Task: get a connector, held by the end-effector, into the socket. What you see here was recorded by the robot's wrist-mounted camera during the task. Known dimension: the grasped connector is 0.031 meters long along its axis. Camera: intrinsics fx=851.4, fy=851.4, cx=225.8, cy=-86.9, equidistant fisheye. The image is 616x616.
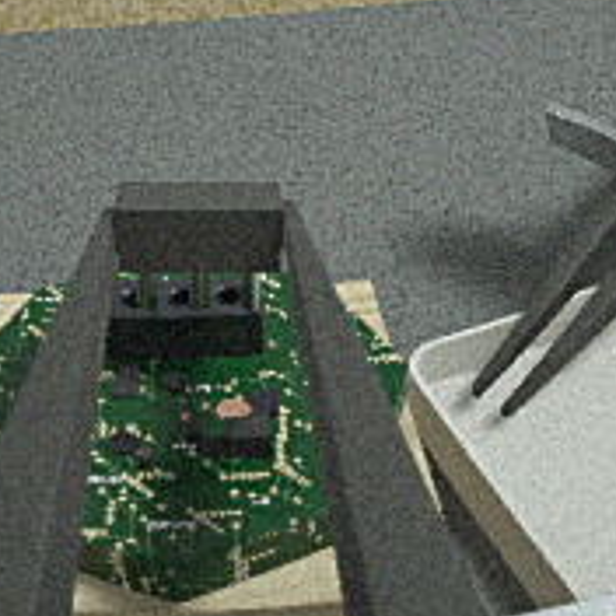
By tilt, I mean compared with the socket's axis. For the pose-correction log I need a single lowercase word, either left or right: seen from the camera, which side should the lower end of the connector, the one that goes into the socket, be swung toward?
right
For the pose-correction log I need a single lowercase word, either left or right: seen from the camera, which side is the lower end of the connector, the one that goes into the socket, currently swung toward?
left
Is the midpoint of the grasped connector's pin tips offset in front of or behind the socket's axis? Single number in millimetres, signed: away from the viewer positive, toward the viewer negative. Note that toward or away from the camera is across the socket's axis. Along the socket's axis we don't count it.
-14.0
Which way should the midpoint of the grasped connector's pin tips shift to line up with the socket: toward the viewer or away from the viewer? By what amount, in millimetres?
Away, 14.0 mm
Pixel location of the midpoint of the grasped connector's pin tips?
[199, 305]
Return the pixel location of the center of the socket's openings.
[181, 296]
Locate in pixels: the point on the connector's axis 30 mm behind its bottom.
[198, 199]
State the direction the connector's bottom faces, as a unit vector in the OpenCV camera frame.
[-0.01, 0.99, 0.17]
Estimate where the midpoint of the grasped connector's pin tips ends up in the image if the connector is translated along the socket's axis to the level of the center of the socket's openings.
[201, 328]
